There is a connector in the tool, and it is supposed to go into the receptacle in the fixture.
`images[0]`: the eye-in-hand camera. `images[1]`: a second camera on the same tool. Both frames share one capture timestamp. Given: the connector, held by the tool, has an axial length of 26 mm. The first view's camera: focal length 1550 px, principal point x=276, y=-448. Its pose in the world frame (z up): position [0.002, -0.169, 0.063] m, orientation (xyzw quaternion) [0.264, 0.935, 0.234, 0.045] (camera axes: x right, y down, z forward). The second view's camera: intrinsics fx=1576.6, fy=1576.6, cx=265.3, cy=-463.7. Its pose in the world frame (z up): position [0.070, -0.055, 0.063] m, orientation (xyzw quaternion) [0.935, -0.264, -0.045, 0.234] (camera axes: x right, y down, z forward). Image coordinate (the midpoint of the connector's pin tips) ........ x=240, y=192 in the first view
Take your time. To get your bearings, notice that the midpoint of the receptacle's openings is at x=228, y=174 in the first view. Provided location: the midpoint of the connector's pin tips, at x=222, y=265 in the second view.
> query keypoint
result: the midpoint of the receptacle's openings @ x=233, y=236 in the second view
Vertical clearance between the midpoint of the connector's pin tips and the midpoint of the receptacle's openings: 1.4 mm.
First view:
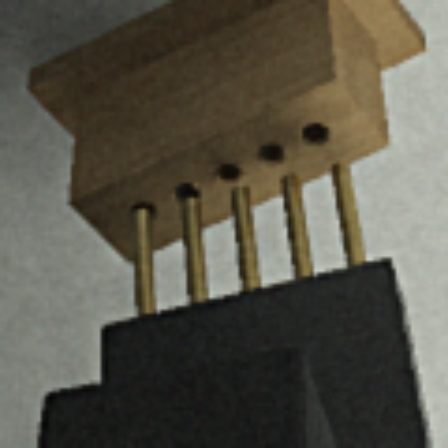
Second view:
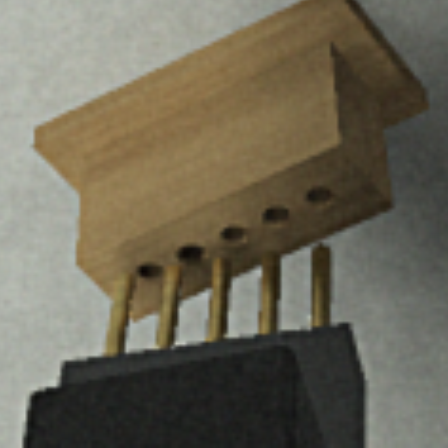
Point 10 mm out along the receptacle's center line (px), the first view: x=231, y=357
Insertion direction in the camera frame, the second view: [-0.04, -0.46, 0.89]
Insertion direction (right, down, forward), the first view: [-0.04, -0.46, 0.89]
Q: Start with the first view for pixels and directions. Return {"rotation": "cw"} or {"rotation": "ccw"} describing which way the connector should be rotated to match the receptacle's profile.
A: {"rotation": "ccw"}
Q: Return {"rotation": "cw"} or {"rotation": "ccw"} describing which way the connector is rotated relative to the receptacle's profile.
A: {"rotation": "cw"}
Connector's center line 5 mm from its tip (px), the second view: x=215, y=348
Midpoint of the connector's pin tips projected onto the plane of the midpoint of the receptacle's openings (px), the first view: x=239, y=168
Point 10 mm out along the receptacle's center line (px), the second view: x=238, y=424
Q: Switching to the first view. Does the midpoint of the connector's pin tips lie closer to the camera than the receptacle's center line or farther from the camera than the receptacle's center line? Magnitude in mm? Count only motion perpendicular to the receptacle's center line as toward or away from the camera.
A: 0 mm
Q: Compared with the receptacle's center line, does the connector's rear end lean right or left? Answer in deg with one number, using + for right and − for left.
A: 4.7
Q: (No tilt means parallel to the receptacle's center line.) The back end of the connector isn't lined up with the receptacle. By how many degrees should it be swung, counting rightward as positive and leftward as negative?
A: -4.7°
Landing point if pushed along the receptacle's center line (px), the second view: x=222, y=241
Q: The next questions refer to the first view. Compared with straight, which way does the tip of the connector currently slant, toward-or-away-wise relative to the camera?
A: Toward the camera
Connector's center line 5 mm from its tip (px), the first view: x=251, y=288
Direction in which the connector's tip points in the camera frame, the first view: [-0.12, -0.56, 0.82]
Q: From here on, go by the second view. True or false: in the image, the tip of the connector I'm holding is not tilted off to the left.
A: True
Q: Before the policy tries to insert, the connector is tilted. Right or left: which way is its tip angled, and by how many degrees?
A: Right, 4.6 degrees
